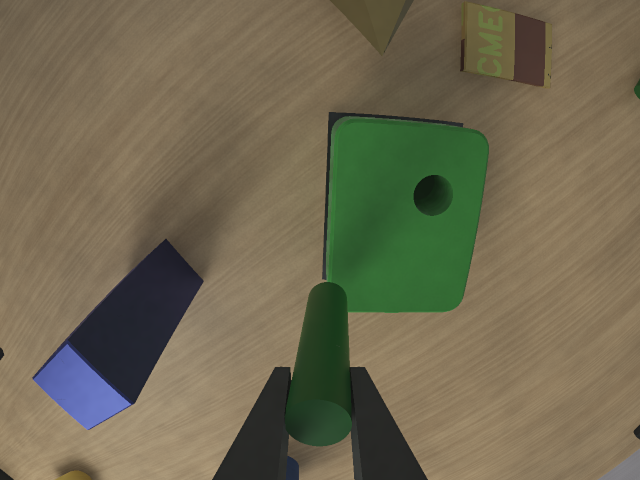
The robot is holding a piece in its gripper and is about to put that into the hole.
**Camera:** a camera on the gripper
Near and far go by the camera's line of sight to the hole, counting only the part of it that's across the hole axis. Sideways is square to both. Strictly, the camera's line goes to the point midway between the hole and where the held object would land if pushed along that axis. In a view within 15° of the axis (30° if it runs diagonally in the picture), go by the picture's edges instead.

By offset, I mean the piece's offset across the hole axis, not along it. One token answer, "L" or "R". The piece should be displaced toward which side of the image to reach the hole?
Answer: R

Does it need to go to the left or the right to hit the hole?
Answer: right

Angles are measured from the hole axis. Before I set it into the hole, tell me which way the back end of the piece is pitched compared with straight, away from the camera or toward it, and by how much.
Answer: Toward the camera by 6.7°

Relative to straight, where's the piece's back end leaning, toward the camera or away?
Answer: It's leaning toward the camera.

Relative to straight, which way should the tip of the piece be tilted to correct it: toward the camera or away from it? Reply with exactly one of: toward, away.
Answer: toward

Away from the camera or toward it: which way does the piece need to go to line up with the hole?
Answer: toward

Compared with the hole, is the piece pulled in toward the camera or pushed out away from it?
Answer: Pushed out
